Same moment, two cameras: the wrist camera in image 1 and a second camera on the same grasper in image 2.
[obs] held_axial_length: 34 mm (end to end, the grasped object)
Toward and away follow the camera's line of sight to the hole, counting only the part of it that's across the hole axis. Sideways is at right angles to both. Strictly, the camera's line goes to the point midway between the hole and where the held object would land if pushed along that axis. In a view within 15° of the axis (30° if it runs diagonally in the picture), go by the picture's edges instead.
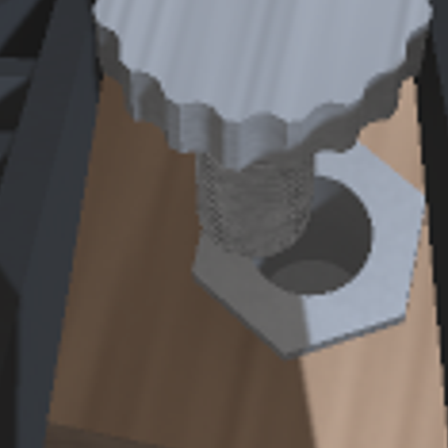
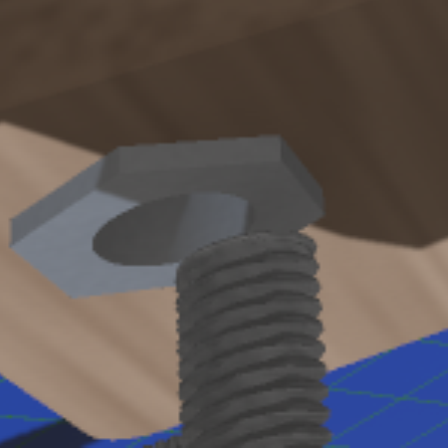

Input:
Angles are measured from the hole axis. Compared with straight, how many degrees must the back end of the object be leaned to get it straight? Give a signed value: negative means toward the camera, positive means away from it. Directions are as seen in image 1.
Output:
-3°
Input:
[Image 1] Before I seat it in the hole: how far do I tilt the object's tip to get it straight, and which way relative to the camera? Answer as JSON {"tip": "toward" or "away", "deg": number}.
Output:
{"tip": "away", "deg": 3}
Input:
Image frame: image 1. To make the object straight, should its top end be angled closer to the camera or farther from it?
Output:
It should be angled closer to the camera.
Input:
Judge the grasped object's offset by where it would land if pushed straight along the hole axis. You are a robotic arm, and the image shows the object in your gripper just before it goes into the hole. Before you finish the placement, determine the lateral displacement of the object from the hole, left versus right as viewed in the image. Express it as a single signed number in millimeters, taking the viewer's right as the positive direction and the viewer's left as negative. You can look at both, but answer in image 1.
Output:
-4 mm
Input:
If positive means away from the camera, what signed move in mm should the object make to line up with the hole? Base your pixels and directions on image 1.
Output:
-1 mm
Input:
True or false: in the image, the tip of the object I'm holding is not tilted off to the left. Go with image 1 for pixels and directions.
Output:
False
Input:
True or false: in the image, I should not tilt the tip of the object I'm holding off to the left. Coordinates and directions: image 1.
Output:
True
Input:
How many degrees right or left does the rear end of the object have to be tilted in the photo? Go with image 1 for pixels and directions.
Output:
3° left.
